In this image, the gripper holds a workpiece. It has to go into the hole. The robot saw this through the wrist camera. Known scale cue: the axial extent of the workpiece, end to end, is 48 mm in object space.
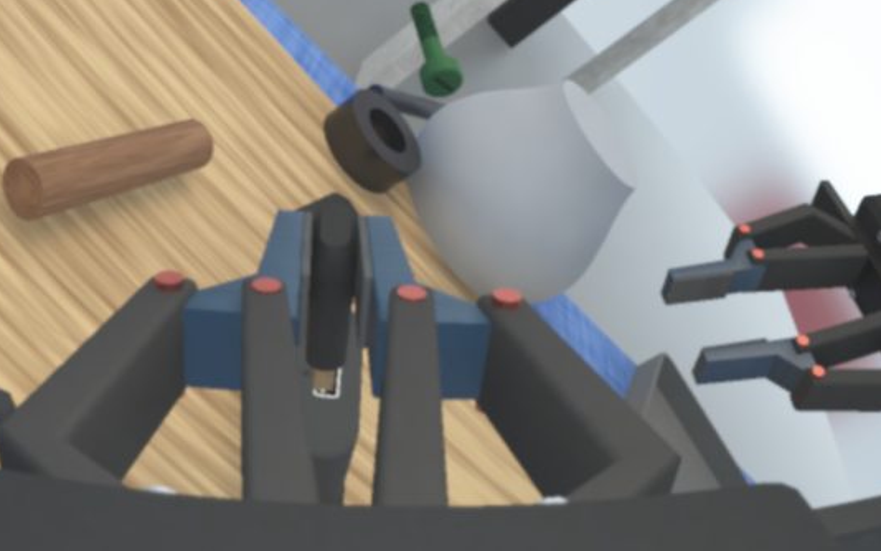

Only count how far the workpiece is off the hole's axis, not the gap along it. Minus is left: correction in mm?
1.3 mm
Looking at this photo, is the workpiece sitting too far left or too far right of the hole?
It's sitting too far left.
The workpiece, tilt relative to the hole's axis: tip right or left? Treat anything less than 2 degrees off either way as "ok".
right
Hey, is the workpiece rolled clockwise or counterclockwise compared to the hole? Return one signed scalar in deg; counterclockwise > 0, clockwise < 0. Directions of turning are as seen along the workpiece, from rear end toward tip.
3
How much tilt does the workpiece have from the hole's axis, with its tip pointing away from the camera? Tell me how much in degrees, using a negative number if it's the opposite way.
1
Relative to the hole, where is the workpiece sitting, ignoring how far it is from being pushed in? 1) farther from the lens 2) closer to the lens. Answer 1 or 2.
2
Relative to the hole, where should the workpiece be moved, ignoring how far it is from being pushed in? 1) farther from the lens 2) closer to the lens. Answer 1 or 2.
1
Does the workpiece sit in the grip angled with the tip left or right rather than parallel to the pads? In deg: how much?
0 degrees
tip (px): [323, 369]
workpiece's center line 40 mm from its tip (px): [333, 251]
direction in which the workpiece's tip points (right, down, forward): [-0.09, 0.83, 0.56]
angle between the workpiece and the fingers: 68 degrees
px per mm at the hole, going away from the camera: 3.1
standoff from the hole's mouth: 18.2 mm
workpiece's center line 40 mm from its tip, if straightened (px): [348, 251]
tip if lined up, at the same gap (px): [336, 332]
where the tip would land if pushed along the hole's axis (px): [314, 411]
